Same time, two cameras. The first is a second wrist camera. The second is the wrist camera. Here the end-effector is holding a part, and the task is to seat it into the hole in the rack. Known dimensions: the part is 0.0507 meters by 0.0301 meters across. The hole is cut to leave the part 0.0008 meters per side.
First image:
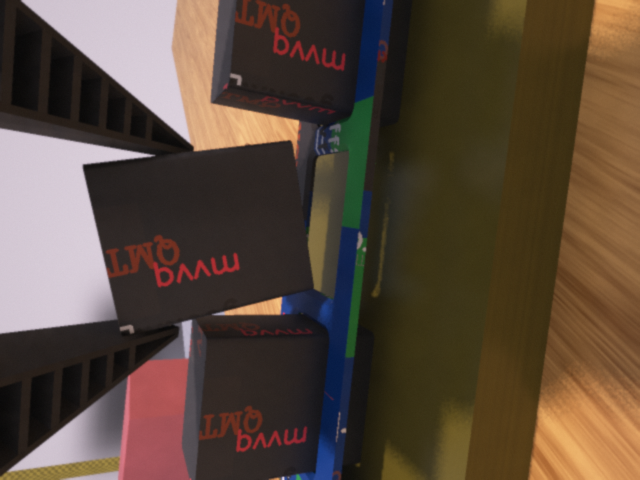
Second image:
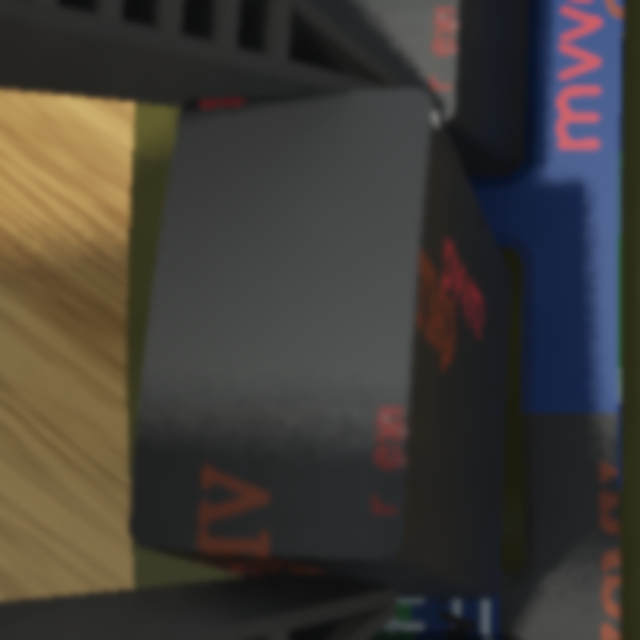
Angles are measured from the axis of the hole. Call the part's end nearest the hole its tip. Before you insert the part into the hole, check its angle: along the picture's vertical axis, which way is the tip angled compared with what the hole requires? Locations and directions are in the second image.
Down

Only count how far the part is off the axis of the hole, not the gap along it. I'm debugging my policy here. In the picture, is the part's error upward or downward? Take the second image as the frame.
Downward

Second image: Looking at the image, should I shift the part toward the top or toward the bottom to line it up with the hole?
Shift it toward the top of the image.

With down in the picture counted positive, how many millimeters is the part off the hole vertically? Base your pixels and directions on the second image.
1.9 mm

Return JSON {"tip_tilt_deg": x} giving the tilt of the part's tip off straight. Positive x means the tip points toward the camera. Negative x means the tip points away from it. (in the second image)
{"tip_tilt_deg": -6}

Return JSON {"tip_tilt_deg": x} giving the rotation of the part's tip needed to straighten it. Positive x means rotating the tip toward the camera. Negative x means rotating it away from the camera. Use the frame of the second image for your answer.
{"tip_tilt_deg": 6}

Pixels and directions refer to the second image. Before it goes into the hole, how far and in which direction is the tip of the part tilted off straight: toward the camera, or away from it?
6° away from the camera
